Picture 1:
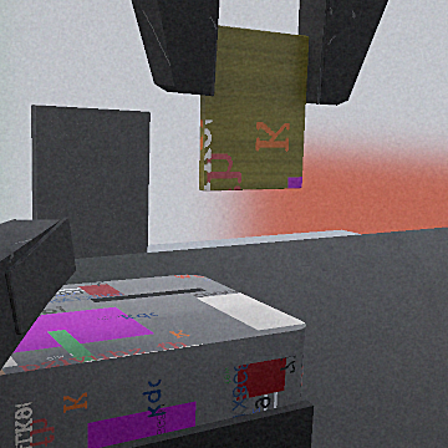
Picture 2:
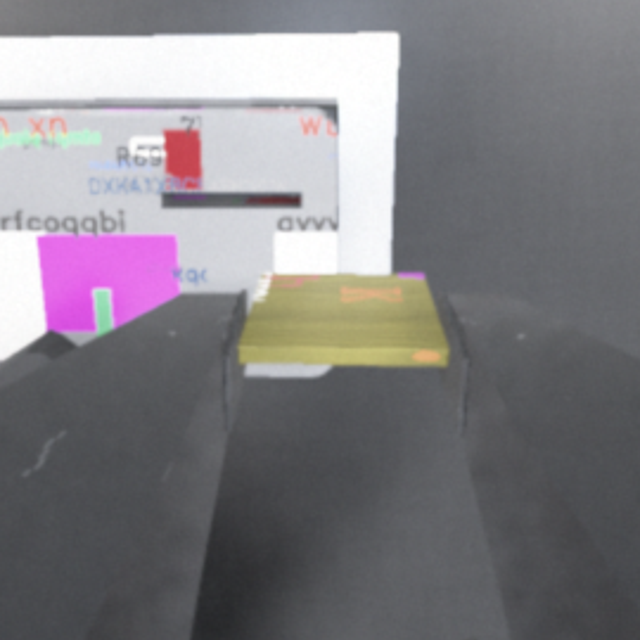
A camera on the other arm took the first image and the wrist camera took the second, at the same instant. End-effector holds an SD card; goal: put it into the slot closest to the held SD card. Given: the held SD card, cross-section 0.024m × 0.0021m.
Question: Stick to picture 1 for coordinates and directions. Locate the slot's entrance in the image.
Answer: (150, 294)

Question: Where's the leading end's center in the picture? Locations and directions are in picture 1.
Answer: (252, 189)

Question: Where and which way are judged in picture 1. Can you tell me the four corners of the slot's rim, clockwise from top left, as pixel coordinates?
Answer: (89, 299), (200, 288), (206, 291), (94, 302)

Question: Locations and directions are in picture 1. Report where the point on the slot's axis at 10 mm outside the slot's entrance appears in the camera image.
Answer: (151, 247)

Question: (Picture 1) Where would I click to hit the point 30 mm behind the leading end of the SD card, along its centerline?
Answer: (257, 40)

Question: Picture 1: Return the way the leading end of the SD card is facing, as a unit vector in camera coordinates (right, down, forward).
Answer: [-0.05, 0.98, 0.20]

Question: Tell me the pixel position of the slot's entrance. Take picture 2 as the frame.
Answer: (231, 200)

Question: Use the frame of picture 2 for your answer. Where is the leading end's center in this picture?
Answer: (342, 279)

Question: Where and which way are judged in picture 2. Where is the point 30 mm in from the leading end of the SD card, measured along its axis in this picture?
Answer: (342, 350)

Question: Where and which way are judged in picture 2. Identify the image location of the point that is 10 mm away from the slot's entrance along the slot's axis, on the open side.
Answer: (224, 212)

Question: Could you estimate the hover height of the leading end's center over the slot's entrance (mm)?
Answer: 22.9 mm

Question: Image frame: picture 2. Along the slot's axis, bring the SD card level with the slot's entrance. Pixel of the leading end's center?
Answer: (340, 243)

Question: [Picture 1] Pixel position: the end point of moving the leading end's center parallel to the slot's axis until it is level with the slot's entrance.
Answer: (247, 294)

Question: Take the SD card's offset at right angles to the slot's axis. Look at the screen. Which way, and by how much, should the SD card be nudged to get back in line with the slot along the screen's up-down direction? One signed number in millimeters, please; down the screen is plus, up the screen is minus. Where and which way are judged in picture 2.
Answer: -7.4 mm

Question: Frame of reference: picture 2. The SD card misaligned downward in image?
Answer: Yes

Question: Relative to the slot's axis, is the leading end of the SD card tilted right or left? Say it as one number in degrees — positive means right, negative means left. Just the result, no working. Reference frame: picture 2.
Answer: 1.0

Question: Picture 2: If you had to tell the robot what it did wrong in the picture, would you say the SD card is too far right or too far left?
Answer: I'd say it's too far right.
